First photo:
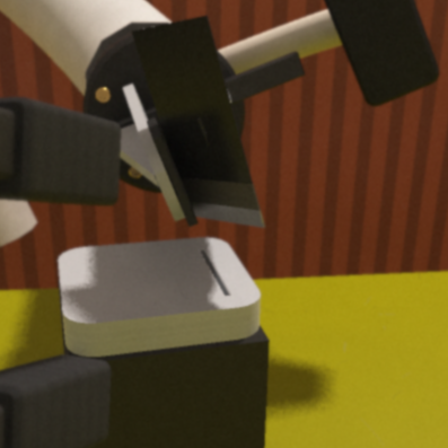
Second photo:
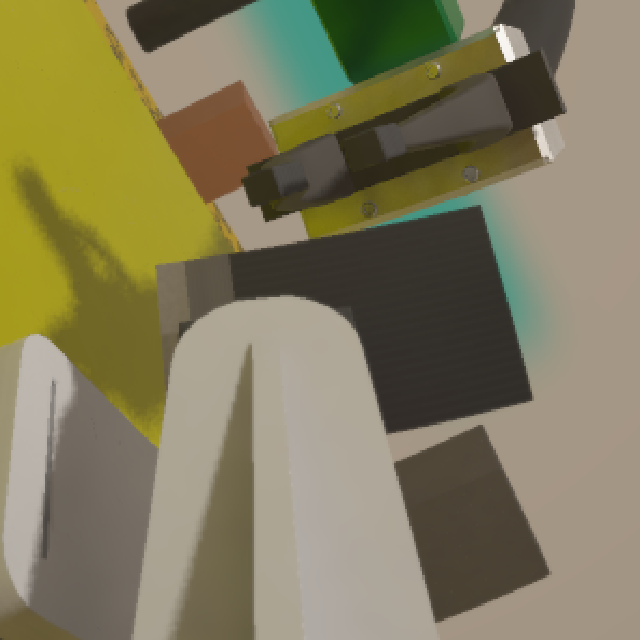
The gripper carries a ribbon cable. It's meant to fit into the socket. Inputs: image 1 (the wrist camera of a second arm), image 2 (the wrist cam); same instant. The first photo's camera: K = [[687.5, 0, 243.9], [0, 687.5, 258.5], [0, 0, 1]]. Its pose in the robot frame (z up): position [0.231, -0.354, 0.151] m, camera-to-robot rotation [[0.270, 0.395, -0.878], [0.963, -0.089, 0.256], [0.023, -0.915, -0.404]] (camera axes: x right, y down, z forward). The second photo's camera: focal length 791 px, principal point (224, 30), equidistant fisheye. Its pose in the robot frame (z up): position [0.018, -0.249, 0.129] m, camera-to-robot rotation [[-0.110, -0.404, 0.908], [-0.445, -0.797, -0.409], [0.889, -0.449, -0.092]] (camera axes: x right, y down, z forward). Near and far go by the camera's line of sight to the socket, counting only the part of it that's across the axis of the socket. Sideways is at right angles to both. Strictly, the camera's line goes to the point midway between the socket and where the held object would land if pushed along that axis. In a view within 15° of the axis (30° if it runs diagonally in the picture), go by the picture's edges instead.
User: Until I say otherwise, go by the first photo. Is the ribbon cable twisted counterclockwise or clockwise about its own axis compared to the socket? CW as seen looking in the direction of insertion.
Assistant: counterclockwise
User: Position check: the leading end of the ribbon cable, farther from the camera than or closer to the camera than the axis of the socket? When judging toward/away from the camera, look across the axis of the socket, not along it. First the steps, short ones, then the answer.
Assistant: The first photo: tip at (224, 220), socket at (213, 270)
The second photo: tip at (163, 362), socket at (50, 462)
Let g be the gap along the axis, d the offset away from the first photo's camera, and s the offset to the right in the first photo
s ≈ 2.5 mm
In the first photo it looks 11.4 mm out along the axis: 0.91 g + 0.42 d = 11.4
In the second photo it looks 17.9 mm out along the axis: 0.87 g - 0.4 d - 0.28 s = 17.9
Solving: g = 17.0 mm, d = -9.6 mm
Final answer: closer
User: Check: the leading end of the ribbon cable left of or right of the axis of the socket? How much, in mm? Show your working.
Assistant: Tip at (224, 220), socket at (213, 270)
Gap along the axis ≈ 17.0 mm
Pushed straight in, it lands at (223, 287)
Its miss has a component of 10.0 px right
Scale that way ≈ 4.08 px/mm
Offset = 10.0 / 4.08 = 2.5 mm
Final answer: right, 2.5 mm
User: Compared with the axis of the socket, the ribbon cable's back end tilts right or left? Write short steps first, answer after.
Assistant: Tip at (224, 220)
30 mm back along its center line: (186, 92)
If it were straight, that would be at (226, 87)
The difference has a component of 39.4 px left
At about 4.72 px/mm, that's 39.4 / 4.72 = 8.3 mm
Its back end leans asin(8.3 / 30) = 16° that way, so its tip points right
Final answer: left
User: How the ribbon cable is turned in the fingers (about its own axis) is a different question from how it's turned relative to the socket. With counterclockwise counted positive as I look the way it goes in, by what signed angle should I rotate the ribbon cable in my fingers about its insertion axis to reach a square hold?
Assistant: -30°
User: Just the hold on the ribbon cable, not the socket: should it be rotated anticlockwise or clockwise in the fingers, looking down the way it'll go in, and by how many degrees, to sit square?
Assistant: Clockwise, 30°
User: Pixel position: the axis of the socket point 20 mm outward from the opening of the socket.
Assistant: (214, 194)
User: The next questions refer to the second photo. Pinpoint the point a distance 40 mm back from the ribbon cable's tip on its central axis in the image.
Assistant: (474, 306)
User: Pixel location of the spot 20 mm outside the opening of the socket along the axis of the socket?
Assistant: (191, 414)
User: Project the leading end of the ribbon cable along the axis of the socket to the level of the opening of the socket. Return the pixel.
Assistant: (53, 404)
